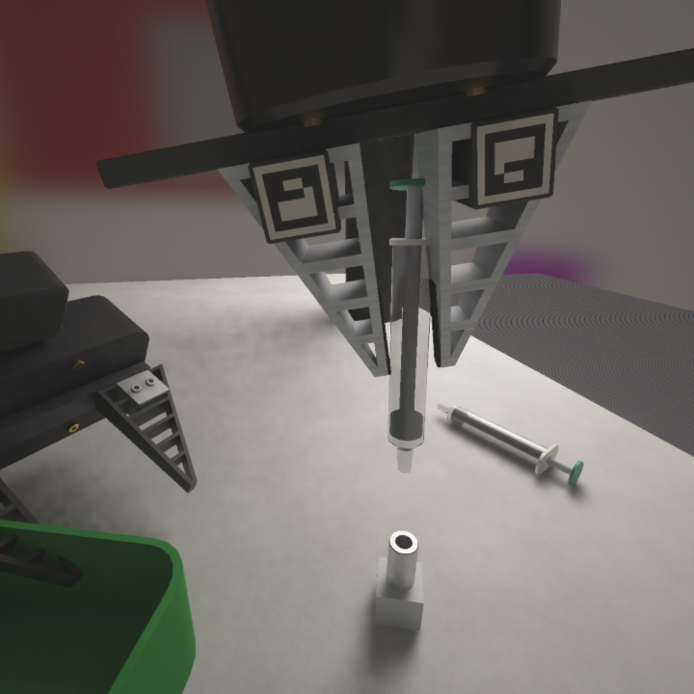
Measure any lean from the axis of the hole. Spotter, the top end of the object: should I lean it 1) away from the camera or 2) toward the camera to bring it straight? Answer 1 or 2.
2

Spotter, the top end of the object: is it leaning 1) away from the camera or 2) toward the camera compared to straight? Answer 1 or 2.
1

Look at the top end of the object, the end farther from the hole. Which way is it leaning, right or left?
Left

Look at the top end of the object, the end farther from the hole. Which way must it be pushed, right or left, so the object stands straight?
Right

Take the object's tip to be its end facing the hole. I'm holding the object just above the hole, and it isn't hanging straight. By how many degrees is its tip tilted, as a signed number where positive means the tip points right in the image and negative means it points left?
3°

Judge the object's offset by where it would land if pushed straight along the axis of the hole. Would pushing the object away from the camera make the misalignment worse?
Yes

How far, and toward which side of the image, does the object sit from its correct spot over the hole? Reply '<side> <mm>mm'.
left 2.2mm
